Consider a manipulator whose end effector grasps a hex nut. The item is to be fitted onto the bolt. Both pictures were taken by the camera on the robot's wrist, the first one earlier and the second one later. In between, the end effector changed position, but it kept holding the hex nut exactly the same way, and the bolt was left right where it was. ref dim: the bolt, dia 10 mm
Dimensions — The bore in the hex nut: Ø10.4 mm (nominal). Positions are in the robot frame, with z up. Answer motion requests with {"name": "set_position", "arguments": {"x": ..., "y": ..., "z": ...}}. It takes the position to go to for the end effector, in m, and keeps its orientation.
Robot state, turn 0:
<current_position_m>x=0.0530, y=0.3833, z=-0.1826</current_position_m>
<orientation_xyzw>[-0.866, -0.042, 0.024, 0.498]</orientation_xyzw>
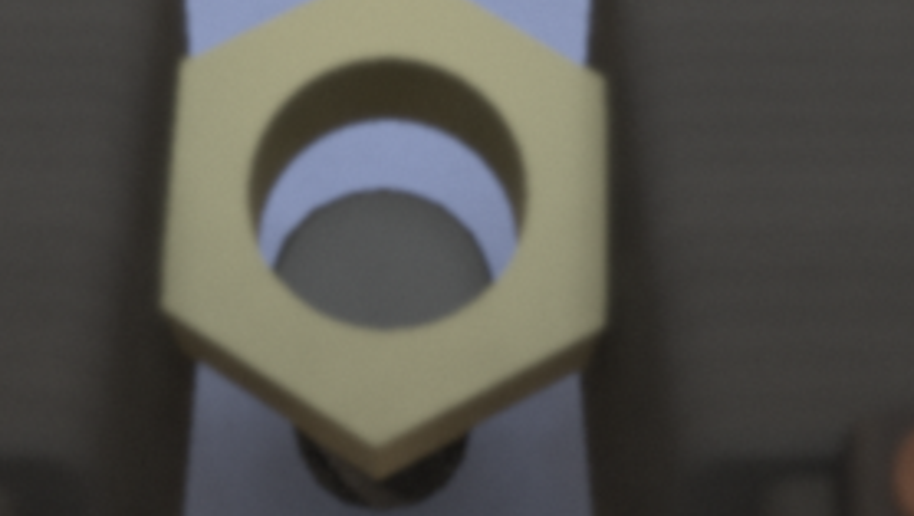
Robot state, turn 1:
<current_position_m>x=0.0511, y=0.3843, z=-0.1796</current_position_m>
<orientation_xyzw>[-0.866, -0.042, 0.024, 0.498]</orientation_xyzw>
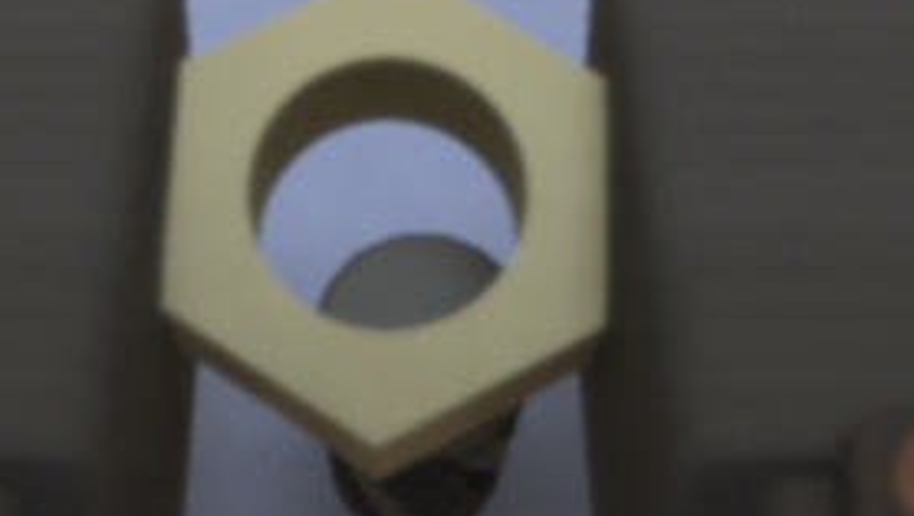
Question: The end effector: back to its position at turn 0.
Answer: {"name": "set_position", "arguments": {"x": 0.0530, "y": 0.3833, "z": -0.1826}}
